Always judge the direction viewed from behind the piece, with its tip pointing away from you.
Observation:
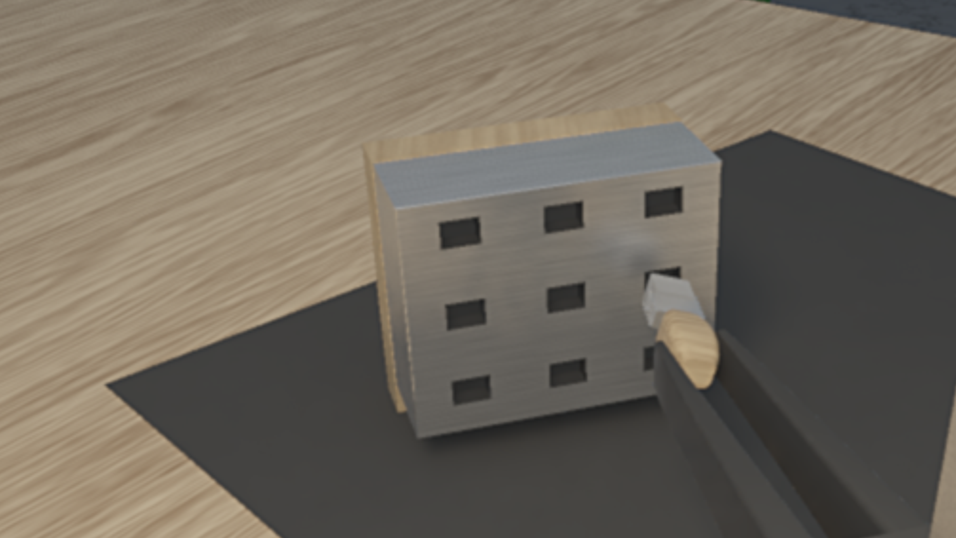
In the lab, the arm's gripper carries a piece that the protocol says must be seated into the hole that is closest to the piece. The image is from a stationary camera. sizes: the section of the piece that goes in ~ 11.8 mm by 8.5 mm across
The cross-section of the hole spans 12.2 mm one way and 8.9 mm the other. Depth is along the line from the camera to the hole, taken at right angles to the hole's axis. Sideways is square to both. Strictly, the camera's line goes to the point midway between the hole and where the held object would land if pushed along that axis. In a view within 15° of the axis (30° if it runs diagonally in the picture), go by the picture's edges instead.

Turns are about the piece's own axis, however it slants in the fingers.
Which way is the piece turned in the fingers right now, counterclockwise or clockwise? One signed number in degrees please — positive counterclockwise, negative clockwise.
-16

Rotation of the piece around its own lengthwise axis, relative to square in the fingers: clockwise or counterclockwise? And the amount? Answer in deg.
Clockwise, 16°
